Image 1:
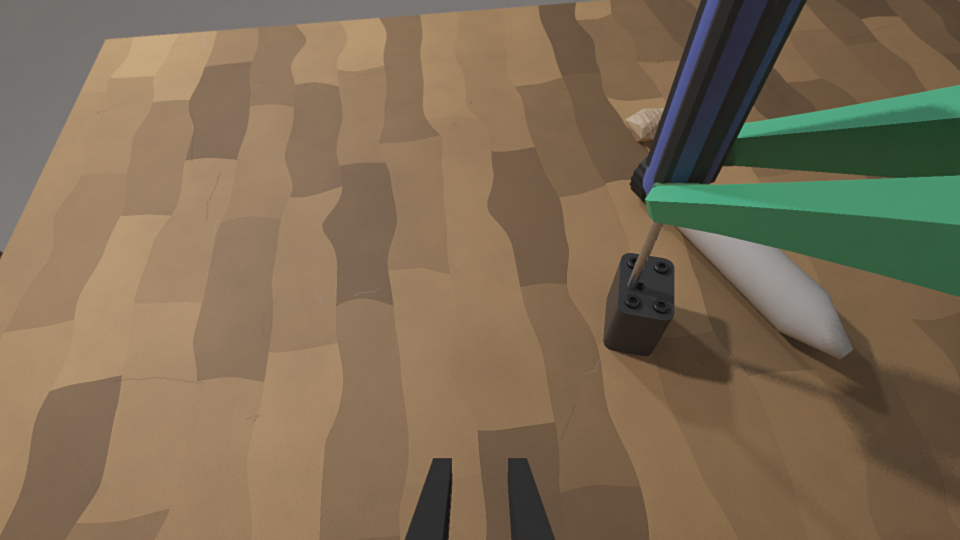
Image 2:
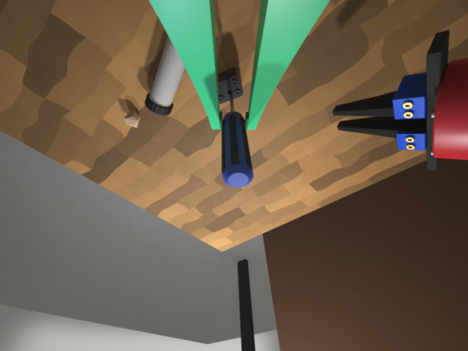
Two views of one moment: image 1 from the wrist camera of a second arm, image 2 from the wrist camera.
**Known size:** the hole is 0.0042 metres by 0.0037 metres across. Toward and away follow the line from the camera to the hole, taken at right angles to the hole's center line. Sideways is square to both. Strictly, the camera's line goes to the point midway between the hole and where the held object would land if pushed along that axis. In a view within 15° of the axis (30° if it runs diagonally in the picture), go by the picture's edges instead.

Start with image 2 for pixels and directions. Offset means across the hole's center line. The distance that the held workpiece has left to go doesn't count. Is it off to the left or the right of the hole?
right
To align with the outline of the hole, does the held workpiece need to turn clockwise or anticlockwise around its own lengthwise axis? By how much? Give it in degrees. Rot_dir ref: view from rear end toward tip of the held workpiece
Hard to tell from this view: somewhere between 1° clockwise and 31° anticlockwise. A closer look or another angle would help.
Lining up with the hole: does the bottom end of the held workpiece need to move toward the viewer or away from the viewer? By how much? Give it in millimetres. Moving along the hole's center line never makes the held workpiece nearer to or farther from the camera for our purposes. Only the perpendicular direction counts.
3.1 mm toward
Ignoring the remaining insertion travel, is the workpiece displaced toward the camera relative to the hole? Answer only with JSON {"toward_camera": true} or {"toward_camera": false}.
{"toward_camera": false}
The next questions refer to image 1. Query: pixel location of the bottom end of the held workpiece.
(631, 286)
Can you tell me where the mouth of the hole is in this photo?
(640, 286)
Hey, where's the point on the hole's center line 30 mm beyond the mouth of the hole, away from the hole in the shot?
(661, 238)
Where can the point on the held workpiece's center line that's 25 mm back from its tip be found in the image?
(647, 247)
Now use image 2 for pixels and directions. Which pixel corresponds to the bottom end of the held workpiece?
(231, 95)
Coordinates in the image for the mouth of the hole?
(229, 92)
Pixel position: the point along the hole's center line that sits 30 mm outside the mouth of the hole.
(229, 104)
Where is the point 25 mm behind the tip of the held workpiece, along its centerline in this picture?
(232, 105)
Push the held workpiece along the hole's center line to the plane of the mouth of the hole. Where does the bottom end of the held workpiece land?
(231, 95)
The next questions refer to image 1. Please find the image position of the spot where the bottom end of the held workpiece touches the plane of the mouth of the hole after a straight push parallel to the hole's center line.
(631, 286)
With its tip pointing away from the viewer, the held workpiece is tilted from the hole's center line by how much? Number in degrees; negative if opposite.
1
